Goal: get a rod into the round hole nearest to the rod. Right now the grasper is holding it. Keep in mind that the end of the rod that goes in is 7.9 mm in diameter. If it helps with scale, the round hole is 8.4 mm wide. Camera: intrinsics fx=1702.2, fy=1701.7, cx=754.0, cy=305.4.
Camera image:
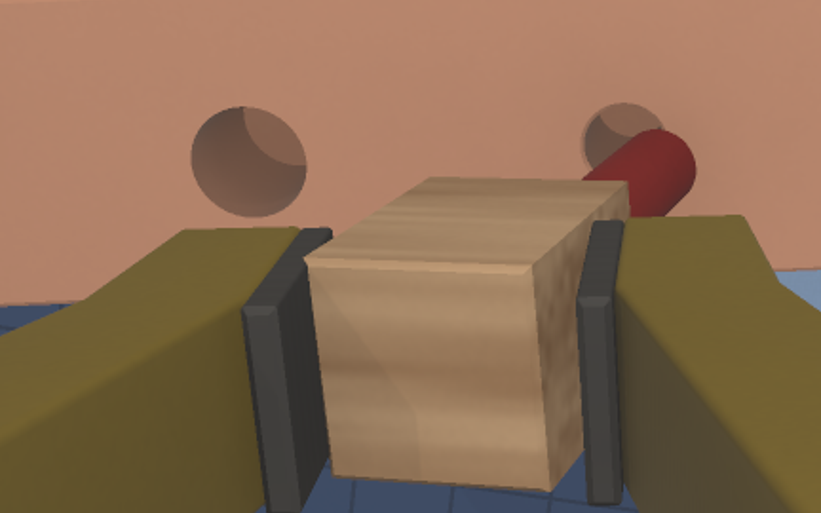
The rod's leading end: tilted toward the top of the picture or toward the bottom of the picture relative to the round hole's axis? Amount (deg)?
down, 0.2°
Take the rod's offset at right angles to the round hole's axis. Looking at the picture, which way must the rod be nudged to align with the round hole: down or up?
Up
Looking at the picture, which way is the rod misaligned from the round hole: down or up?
Down
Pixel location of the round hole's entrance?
[624, 146]
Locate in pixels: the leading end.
[658, 167]
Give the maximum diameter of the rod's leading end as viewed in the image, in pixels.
79 px
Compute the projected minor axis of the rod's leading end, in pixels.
72 px
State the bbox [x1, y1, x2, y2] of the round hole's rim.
[583, 106, 665, 185]
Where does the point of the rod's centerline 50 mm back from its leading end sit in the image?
[473, 335]
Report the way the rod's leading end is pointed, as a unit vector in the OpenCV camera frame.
[0.22, -0.32, 0.92]
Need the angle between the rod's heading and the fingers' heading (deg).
14.5°
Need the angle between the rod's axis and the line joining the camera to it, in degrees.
21.8°
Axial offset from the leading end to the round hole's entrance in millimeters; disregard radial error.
Unclear when looking along the axis: roughly 0 to 12 mm. A look from the side would settle it.
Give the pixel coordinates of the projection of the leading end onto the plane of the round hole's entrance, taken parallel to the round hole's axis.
[659, 159]
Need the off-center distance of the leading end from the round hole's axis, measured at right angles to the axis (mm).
4 mm
